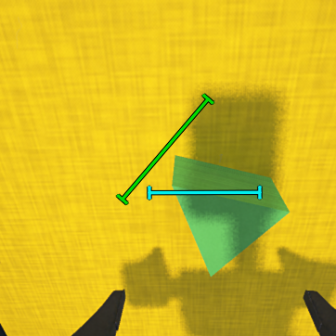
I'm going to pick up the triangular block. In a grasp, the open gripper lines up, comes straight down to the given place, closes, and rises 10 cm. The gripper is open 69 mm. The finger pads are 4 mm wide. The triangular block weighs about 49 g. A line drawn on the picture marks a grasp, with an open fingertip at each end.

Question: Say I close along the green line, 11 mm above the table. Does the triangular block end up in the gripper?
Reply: No.
